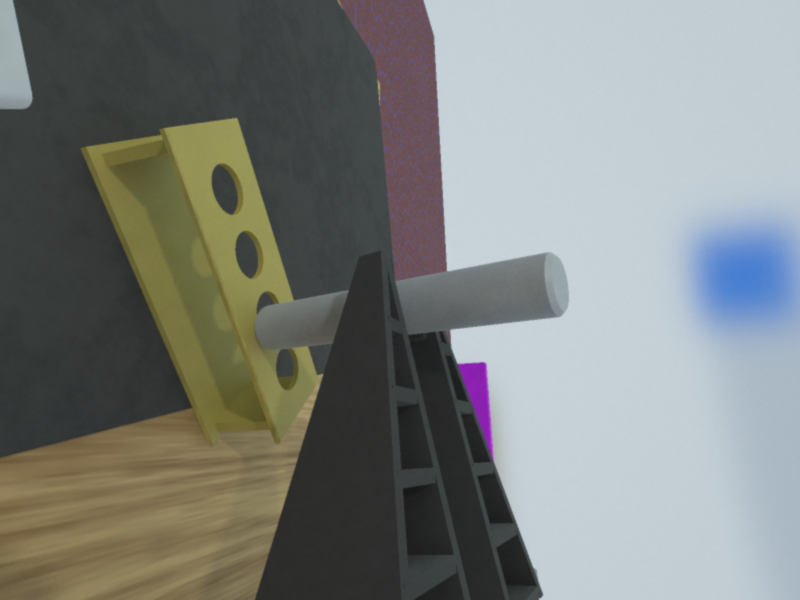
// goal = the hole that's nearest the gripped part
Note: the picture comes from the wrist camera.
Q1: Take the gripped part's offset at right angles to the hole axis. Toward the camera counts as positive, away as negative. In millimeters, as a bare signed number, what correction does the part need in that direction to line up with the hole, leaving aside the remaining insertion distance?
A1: -3
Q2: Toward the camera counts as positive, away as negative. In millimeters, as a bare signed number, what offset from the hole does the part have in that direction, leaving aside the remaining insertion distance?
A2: 3
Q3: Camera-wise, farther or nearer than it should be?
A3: Nearer
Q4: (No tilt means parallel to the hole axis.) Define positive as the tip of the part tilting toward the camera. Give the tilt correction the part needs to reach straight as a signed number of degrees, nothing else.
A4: 17
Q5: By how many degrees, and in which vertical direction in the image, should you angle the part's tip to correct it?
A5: 2° up
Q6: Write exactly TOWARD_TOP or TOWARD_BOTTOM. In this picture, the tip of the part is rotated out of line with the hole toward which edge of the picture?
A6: TOWARD_BOTTOM
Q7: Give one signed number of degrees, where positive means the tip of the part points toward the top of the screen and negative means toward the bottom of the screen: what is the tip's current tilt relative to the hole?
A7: -2
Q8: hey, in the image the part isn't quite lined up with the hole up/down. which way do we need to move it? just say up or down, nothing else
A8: up
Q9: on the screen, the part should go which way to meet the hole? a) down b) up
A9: b
